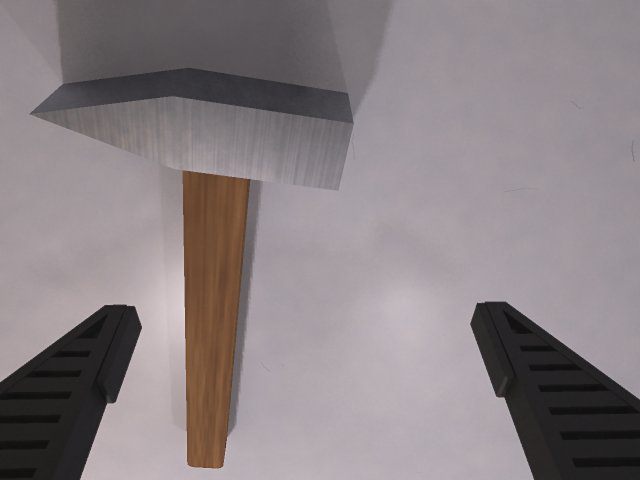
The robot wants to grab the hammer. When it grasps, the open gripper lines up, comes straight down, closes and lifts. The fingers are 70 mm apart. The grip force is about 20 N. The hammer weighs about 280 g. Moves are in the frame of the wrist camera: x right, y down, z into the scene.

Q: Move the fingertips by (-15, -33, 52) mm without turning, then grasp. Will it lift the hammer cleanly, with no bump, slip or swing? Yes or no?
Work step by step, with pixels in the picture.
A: Open fingertips: (154, 184) and (372, 184)
Their height above the table: 11 mm
Way in: clear.
The fingers overlap it by 5 mm from their tips.
Width at the pads: 19 mm
Once gripped, the pads press on it head-on.
Weight: about 280 g
Center of mass: (226, 165), 7 mm horizontally from the middle of where it's gripped
The pads can hold that.
Answer: Yes

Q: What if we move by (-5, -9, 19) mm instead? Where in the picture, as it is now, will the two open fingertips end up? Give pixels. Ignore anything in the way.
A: (149, 266) and (428, 264)

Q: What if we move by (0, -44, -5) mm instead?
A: (129, 95) and (480, 96)

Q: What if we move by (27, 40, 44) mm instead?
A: (283, 422) and (512, 419)

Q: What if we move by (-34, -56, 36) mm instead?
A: (68, 100) and (314, 101)
